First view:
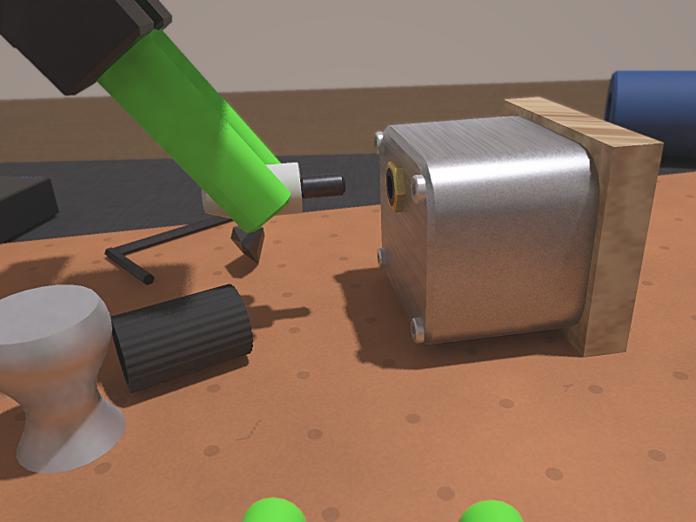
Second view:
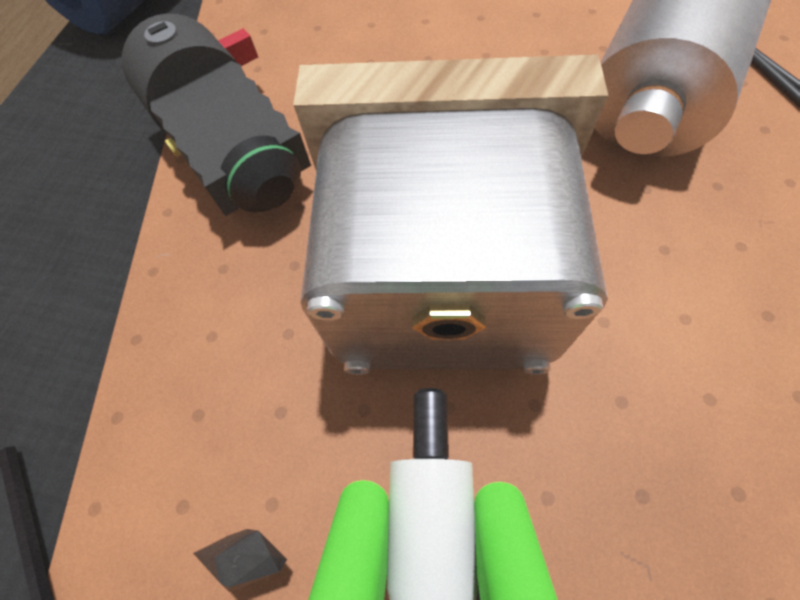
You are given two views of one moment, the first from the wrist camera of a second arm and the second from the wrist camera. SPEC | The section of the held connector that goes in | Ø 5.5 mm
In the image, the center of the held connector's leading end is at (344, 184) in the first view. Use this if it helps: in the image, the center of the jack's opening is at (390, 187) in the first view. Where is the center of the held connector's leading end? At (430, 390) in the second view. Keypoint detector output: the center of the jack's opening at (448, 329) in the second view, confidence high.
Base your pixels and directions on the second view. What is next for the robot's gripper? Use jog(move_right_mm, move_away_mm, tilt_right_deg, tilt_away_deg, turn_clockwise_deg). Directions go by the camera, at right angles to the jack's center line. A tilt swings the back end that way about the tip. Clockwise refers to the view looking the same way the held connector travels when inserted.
jog(3.3, 0.8, 0, 0, 0)
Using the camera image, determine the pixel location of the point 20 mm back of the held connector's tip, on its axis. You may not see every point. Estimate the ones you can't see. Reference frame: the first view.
(262, 191)
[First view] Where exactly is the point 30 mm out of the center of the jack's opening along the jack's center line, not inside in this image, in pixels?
(266, 198)
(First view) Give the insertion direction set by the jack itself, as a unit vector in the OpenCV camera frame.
[0.99, -0.10, 0.12]
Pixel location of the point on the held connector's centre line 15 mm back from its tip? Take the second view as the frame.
(431, 492)
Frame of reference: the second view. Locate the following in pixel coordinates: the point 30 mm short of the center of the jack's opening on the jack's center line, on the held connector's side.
(454, 524)
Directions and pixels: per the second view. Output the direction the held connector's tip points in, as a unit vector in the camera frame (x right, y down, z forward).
[0.01, -0.91, 0.42]
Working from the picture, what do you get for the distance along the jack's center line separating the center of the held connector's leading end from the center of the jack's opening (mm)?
11
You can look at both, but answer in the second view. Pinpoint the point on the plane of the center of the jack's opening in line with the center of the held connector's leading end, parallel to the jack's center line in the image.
(429, 328)
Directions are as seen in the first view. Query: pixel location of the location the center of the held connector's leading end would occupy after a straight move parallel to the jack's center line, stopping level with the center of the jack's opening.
(387, 180)
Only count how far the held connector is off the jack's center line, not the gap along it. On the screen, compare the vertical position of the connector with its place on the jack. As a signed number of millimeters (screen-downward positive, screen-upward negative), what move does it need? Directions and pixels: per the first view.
+2 mm
